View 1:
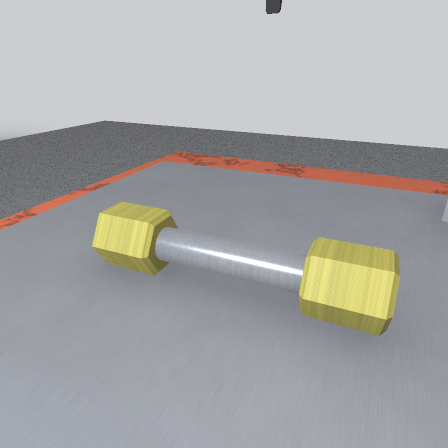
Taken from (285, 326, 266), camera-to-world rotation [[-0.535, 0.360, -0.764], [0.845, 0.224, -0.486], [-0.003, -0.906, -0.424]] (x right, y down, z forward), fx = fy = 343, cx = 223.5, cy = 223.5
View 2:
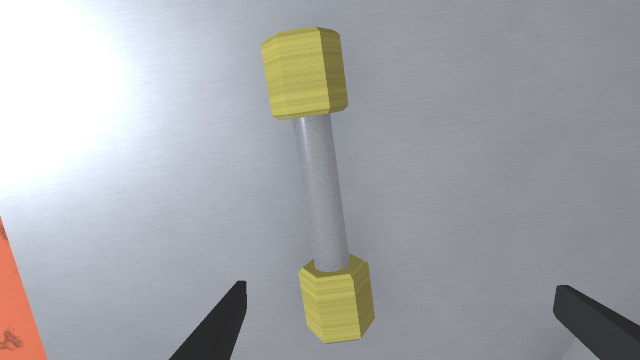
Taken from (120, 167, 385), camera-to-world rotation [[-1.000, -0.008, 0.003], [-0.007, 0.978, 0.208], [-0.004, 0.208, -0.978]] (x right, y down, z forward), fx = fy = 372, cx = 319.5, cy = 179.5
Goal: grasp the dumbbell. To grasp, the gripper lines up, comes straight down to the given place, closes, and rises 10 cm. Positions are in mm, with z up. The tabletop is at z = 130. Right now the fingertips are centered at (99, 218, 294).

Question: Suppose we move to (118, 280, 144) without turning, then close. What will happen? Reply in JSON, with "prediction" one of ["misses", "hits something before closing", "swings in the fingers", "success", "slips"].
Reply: {"prediction": "swings in the fingers"}
